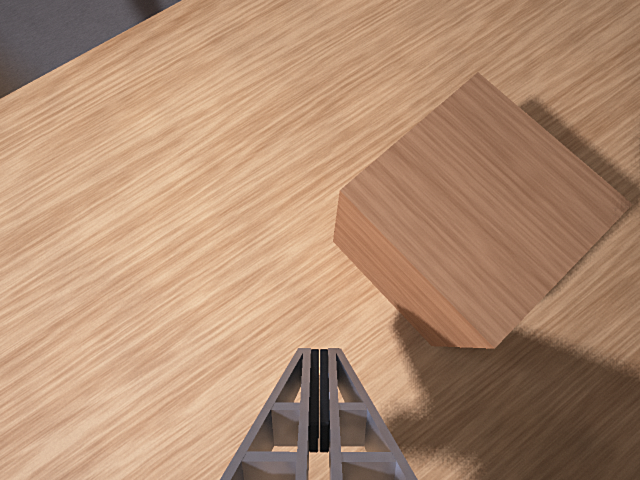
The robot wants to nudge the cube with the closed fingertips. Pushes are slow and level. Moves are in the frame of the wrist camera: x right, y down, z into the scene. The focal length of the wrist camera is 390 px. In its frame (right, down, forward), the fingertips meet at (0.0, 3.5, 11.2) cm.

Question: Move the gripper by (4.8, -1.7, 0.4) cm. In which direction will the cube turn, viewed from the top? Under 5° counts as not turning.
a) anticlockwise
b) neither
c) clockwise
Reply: a

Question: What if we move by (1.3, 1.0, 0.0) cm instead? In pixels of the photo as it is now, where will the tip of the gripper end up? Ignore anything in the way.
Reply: (363, 396)

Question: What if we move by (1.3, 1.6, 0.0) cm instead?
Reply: (363, 417)

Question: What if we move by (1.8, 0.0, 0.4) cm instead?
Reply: (380, 357)

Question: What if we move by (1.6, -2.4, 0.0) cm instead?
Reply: (374, 279)

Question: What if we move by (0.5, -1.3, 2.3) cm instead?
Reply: (333, 303)
